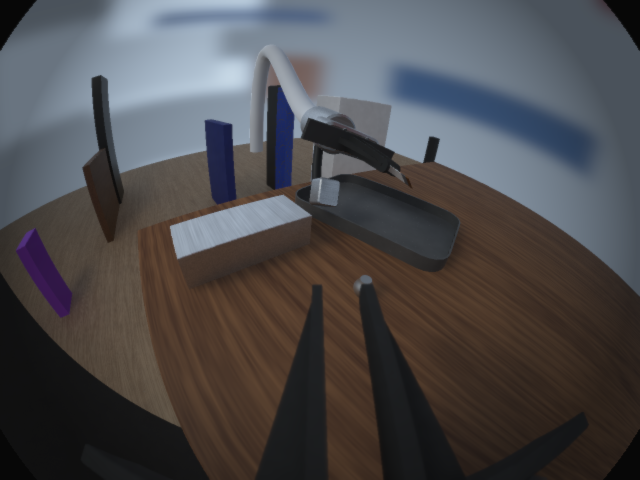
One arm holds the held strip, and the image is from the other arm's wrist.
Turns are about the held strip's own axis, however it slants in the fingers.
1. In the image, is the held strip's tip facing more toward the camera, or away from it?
toward

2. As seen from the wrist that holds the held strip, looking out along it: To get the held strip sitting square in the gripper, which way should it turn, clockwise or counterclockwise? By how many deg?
clockwise, 31.9°
